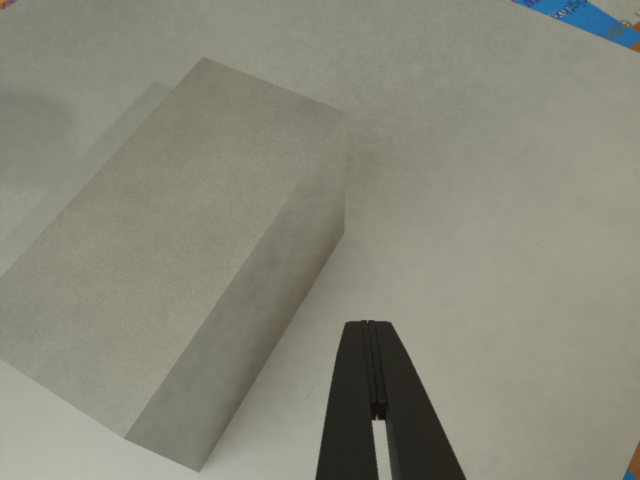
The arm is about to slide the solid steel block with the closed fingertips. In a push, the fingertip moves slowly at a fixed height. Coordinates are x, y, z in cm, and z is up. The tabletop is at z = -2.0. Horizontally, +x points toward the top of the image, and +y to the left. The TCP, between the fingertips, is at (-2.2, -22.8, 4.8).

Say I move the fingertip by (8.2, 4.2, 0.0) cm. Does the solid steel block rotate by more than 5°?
Yes.

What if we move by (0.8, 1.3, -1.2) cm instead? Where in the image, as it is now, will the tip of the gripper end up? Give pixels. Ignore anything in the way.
(325, 317)

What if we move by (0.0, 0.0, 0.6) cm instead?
(368, 320)

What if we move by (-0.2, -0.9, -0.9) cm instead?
(395, 343)

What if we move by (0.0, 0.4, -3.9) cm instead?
(351, 364)

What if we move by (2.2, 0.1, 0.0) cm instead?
(360, 264)

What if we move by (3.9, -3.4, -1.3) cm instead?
(456, 234)
